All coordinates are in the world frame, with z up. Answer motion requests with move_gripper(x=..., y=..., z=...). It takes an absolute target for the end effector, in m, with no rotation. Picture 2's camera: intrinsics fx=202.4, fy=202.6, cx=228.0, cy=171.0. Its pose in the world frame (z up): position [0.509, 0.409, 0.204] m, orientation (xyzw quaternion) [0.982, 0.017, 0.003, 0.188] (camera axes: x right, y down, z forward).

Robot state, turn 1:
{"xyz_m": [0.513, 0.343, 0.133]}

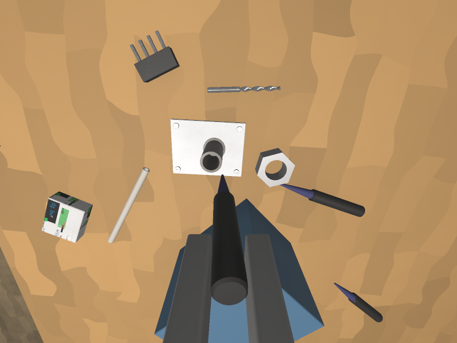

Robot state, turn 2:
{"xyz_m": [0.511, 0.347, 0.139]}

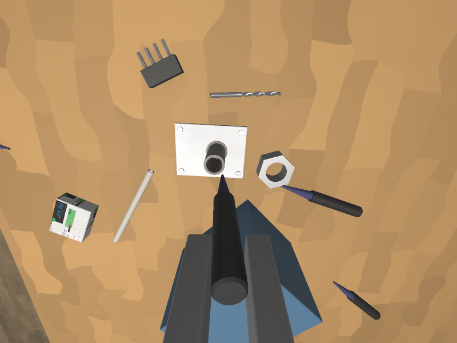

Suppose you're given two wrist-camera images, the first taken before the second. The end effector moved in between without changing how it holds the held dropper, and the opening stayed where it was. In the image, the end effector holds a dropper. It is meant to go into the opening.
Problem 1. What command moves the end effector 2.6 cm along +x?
move_gripper(x=0.537, y=0.347, z=0.139)

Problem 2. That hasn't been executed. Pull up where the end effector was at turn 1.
[0.513, 0.343, 0.133]

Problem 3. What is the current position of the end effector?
[0.511, 0.347, 0.139]

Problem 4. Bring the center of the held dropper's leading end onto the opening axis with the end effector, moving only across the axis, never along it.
move_gripper(x=0.504, y=0.352, z=0.139)
